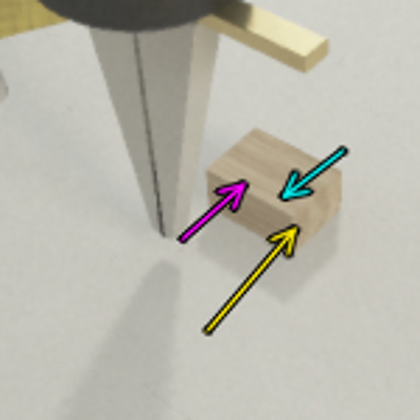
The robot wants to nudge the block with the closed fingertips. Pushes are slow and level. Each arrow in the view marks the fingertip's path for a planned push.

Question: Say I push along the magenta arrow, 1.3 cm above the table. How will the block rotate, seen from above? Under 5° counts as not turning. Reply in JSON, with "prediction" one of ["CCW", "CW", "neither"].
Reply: {"prediction": "CW"}
